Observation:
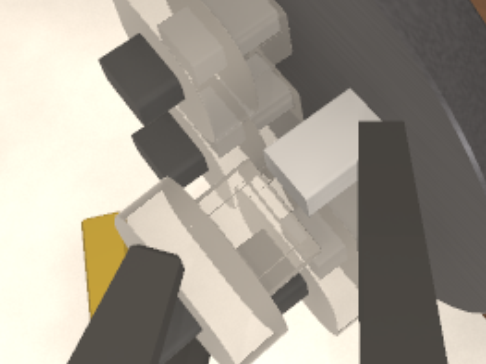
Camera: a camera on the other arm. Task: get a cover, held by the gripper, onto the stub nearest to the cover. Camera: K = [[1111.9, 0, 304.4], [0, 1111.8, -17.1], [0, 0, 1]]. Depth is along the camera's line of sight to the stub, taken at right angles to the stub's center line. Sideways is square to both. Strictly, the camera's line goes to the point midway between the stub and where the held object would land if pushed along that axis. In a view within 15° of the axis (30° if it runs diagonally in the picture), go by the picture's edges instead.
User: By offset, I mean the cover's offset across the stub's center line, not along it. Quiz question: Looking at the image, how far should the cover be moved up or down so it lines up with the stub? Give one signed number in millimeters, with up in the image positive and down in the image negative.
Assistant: +4 mm

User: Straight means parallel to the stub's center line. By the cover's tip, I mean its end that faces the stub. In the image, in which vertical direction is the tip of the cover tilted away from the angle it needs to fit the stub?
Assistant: Up

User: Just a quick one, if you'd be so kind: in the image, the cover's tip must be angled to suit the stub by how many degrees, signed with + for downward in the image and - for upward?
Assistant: +3°

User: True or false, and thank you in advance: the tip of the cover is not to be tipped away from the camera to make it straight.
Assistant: True
